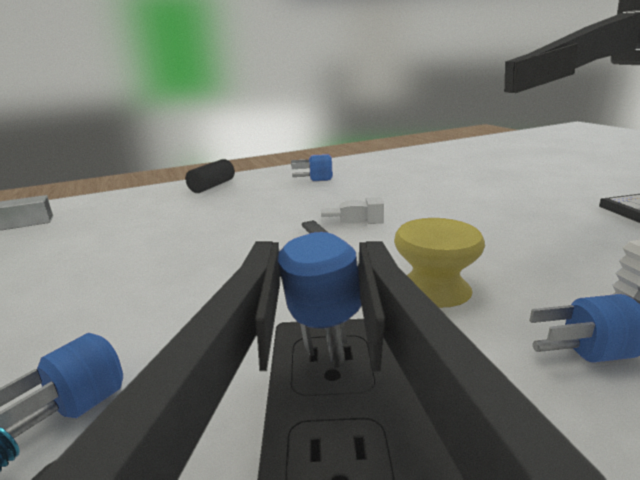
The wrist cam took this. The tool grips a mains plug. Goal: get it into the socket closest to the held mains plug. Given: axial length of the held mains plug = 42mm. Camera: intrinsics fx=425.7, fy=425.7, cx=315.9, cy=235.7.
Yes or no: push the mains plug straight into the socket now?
No. Swing the mains plug's tail end 5 deg right, pivoting on its bottom. Roll it 20 deg clockwise, as seen from its tail end. Shift the mains plug 2.2 mm away from the camera. Then guide it straight in.
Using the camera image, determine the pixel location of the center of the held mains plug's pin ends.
[331, 353]
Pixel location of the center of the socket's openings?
[331, 362]
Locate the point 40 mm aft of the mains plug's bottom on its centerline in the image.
[315, 252]
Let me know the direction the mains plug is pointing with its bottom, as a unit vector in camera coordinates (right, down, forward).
[0.14, 0.90, 0.40]
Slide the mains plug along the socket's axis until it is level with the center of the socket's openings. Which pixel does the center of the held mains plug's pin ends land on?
[331, 367]
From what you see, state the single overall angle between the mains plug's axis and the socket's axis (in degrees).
5 deg
